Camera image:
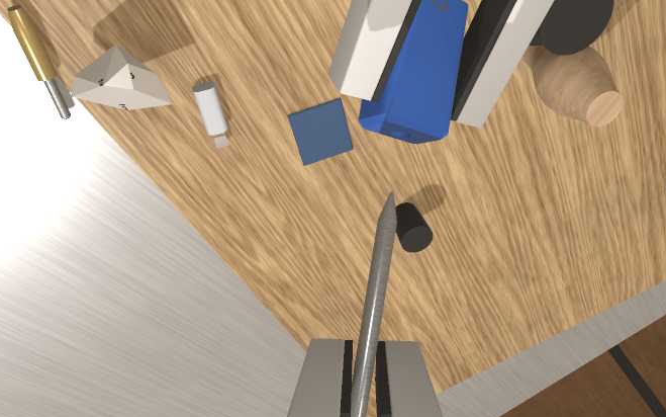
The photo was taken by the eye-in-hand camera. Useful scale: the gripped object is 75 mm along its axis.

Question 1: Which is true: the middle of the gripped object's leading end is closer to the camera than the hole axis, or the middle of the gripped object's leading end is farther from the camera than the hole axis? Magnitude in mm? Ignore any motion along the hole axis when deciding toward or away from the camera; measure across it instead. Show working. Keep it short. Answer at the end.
Leading end at [392, 191], hole at [400, 134]
Gap along the axis ≈ 16.7 mm
Pushed straight in, it lands at [402, 128]
Its miss has a component of 5.8 px closer to the camera
Scale that way ≈ 0.91 px/mm
Offset = 5.8 / 0.91 = 6.4 mm
So: Closer, 6.4 mm
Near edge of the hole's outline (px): [401, 131]
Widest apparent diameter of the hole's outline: 21 px
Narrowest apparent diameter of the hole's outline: 5 px
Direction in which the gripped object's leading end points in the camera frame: [0.16, -0.99, 0.01]
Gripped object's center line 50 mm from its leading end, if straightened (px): [361, 381]
